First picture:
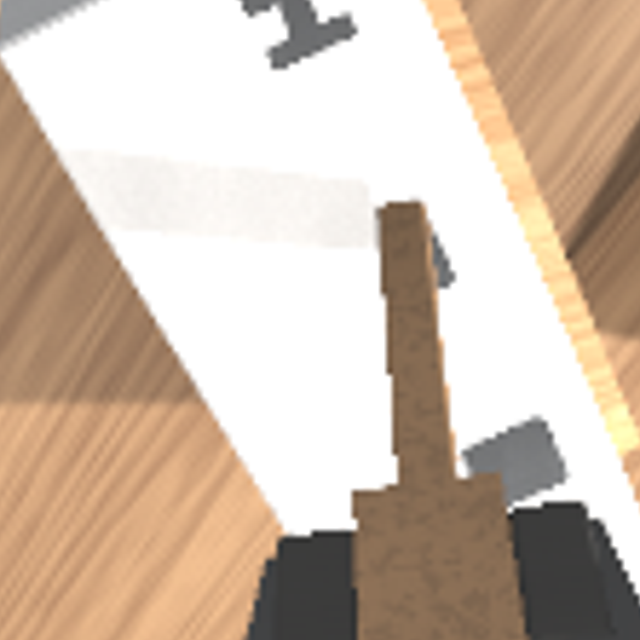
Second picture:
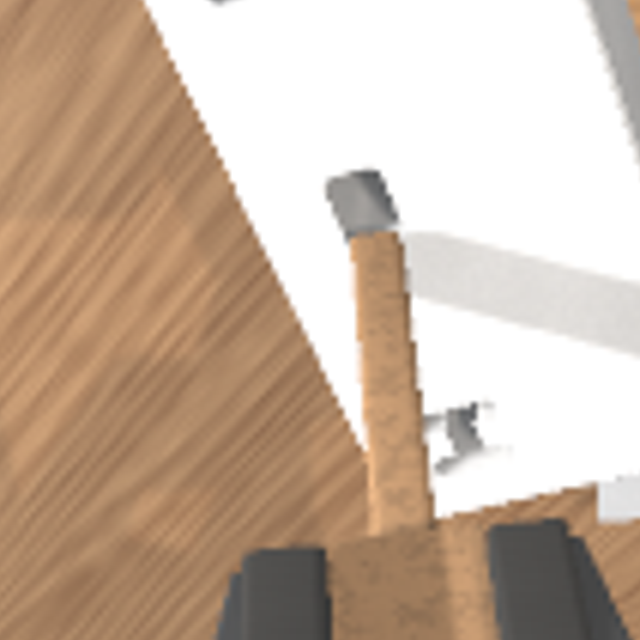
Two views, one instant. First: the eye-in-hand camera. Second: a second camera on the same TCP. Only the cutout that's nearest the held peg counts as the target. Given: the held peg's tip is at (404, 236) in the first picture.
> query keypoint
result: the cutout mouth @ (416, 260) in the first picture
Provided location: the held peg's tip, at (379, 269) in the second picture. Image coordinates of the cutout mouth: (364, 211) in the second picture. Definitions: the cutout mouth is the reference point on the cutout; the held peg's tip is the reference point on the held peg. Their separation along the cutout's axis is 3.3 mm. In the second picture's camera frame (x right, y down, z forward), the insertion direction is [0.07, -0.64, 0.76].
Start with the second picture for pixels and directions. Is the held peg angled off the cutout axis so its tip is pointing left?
Yes
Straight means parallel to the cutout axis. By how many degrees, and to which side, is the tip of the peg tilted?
7° to the left
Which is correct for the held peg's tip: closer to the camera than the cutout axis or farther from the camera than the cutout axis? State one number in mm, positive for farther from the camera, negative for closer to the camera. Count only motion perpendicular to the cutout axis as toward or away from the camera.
5.0
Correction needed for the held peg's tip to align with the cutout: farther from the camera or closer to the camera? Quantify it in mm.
5.0 mm closer
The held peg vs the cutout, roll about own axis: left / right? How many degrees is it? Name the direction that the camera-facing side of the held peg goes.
15° right
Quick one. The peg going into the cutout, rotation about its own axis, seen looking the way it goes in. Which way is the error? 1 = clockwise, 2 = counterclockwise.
1
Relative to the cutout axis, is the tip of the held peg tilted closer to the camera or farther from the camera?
Farther
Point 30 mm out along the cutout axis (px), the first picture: (472, 401)
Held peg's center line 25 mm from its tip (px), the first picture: (417, 363)
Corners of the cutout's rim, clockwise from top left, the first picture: (372, 238), (427, 213), (459, 282), (406, 306)
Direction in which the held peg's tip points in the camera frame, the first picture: [-0.06, -0.61, 0.79]
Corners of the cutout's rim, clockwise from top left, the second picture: (317, 180), (377, 163), (410, 241), (352, 257)
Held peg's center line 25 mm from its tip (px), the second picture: (392, 406)
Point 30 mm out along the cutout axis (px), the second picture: (337, 383)
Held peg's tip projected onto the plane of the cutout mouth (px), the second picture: (381, 252)
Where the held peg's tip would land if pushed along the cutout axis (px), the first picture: (399, 222)
